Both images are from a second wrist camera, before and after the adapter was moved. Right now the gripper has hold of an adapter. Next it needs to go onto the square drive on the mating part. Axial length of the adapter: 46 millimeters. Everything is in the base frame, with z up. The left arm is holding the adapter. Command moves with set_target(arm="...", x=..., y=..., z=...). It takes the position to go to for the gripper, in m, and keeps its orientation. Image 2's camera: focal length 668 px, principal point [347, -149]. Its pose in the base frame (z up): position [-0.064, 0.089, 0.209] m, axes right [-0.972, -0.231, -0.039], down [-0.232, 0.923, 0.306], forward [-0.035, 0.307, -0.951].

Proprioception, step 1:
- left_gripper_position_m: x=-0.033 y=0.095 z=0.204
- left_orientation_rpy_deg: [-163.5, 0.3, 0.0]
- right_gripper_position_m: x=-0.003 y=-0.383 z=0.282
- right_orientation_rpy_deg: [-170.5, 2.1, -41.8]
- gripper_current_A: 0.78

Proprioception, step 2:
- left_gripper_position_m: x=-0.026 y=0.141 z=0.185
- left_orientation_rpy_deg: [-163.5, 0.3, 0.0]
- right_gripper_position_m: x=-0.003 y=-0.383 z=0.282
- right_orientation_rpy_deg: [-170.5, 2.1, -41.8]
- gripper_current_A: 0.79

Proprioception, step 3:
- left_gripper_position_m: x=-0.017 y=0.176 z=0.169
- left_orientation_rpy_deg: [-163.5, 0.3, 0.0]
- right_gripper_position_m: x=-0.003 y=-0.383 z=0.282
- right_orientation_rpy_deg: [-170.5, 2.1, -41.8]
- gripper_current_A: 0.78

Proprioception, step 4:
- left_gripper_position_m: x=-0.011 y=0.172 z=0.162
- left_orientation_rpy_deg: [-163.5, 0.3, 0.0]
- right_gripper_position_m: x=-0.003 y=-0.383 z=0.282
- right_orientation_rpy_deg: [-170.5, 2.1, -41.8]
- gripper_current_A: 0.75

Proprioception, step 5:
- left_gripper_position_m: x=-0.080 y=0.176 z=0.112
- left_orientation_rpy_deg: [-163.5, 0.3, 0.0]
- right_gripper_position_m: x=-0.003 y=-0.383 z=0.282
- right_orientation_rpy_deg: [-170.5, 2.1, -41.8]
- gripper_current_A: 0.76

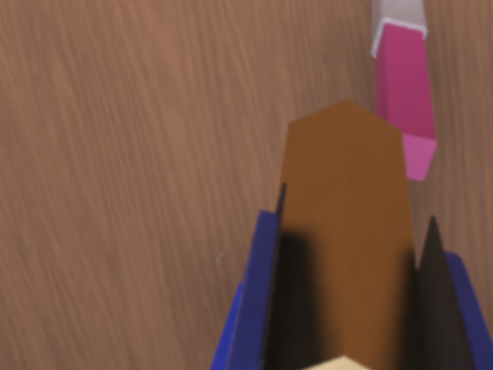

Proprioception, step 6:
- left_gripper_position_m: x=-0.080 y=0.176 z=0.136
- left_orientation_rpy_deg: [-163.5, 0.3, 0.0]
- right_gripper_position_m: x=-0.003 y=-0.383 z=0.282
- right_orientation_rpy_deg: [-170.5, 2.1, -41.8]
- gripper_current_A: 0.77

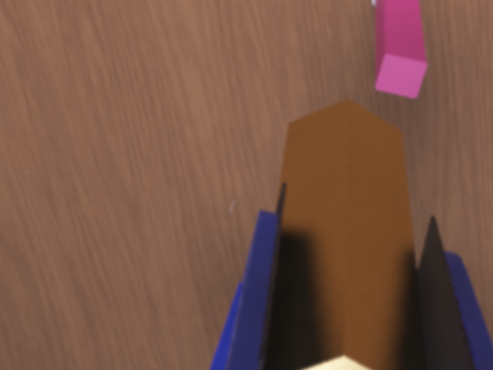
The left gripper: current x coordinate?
-0.080
